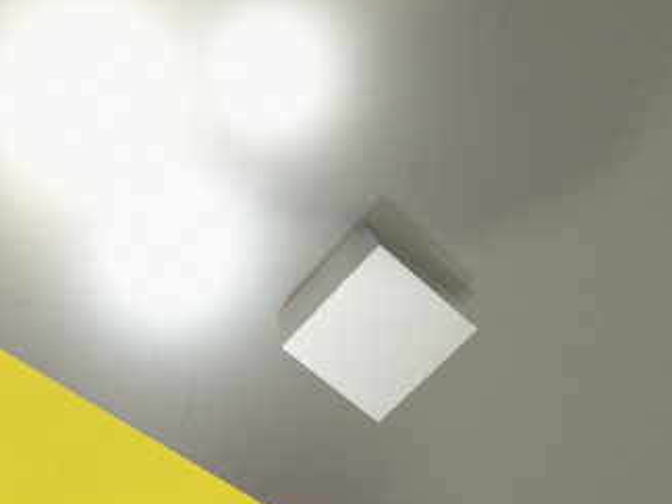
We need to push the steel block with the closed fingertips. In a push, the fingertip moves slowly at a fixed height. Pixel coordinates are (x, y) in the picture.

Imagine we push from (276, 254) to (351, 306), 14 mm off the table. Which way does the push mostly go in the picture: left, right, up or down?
right

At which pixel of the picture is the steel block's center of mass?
(372, 322)

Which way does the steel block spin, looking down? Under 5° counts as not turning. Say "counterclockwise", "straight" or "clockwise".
straight
